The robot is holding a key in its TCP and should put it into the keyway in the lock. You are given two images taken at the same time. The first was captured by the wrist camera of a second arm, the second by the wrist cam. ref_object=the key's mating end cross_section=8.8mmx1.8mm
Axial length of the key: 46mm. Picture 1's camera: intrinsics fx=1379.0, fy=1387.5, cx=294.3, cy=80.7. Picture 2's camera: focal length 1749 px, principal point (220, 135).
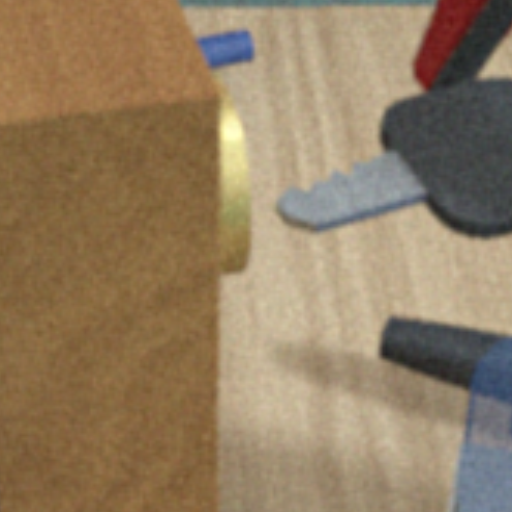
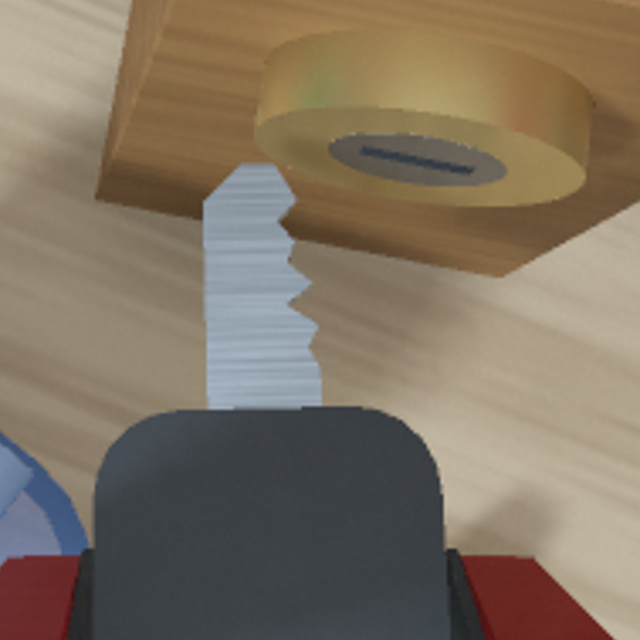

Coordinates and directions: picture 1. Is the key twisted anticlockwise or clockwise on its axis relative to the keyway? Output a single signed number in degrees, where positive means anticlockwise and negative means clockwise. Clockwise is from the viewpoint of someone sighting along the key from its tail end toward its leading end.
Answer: 9
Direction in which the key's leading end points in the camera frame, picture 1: [-0.89, 0.21, -0.40]
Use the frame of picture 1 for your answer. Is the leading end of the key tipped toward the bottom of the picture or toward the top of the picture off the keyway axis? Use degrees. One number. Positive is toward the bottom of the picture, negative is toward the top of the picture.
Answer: 7
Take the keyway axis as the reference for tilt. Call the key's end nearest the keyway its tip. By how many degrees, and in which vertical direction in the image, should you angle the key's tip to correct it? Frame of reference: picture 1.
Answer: 7° up
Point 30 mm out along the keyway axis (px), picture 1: (432, 144)
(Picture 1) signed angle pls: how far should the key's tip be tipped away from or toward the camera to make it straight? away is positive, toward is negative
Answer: +8°
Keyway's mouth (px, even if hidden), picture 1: (226, 172)
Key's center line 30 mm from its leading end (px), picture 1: (477, 157)
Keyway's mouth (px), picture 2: (416, 160)
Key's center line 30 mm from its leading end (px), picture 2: (269, 553)
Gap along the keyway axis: 3.8 mm
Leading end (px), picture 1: (280, 212)
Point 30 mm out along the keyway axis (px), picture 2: (366, 529)
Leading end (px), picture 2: (257, 166)
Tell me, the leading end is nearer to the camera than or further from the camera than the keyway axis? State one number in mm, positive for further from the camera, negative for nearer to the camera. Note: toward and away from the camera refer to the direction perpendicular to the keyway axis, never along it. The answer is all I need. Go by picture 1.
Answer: -12.1
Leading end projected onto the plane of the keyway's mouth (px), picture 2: (264, 121)
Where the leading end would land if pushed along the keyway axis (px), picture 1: (251, 216)
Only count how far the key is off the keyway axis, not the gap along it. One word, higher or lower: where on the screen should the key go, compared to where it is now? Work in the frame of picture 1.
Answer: higher
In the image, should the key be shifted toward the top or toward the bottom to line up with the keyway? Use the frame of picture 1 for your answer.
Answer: Toward the top
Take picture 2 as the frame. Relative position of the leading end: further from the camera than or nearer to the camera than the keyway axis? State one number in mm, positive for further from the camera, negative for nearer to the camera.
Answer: -4.7
